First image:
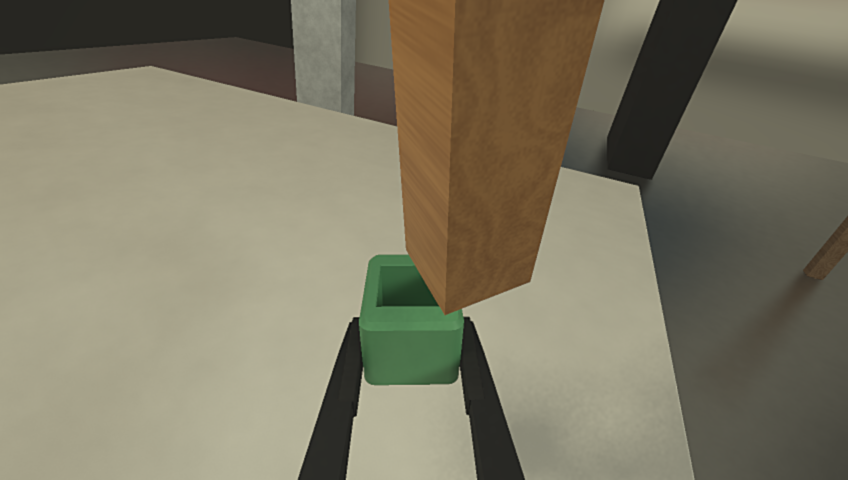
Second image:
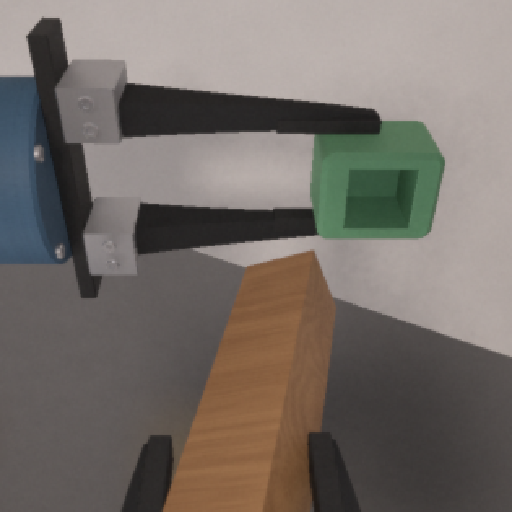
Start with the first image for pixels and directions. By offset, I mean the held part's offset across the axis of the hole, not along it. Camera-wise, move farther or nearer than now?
Farther

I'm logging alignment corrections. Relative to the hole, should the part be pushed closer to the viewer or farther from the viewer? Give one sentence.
It should be pushed farther from the viewer.

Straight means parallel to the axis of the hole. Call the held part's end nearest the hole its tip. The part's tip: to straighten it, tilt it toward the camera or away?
Toward, by 12°.

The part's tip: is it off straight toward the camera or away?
Away, by 12°.

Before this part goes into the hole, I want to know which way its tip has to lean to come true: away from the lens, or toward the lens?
Toward the lens

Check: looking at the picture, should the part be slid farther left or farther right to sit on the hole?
Farther left

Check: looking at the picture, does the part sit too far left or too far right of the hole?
Too far right

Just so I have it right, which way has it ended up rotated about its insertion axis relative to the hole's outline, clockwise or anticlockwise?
Anticlockwise

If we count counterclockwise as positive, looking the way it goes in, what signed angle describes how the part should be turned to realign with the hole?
-23°

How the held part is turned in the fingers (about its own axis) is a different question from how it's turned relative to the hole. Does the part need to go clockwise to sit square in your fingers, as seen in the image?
Yes

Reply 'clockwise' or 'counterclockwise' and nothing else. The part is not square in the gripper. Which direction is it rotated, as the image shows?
counterclockwise

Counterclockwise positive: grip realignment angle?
-22°
